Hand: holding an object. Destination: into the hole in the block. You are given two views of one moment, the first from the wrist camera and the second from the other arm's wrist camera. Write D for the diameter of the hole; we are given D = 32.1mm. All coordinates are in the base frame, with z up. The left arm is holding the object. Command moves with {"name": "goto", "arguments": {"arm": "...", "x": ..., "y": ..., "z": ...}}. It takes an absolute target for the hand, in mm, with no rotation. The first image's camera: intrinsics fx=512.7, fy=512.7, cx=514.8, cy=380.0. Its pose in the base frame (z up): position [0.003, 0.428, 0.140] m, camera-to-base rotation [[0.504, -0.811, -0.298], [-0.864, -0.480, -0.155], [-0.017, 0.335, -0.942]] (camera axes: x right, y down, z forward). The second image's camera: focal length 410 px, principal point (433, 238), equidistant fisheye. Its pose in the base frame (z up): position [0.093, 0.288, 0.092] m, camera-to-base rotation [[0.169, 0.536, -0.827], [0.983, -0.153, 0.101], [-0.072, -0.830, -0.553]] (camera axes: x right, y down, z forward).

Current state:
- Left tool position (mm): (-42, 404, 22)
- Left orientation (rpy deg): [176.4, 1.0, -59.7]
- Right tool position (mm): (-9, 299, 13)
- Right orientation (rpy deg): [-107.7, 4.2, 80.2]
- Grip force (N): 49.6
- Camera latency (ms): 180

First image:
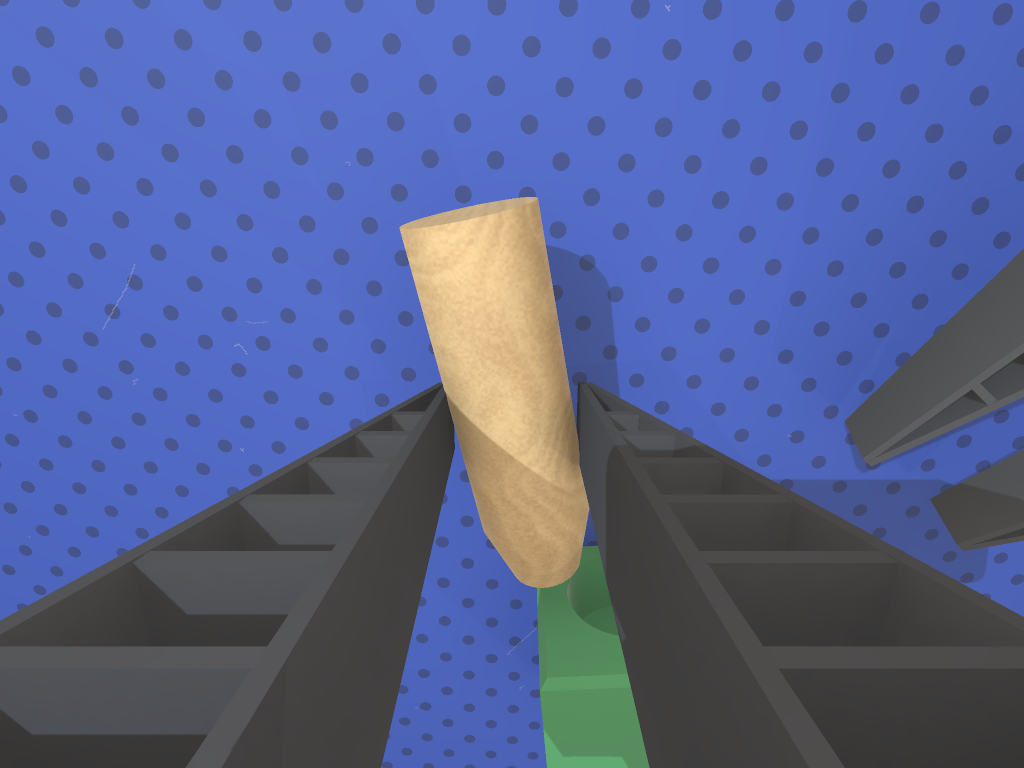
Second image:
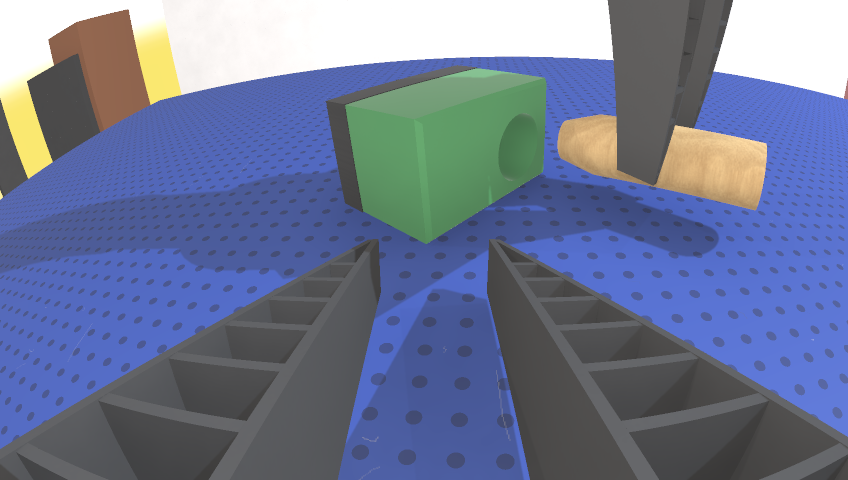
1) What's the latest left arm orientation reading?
[176.4, 1.0, -59.7]
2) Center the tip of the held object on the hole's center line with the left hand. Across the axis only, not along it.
{"name": "goto", "arguments": {"arm": "left", "x": -30, "y": 387, "z": 21}}
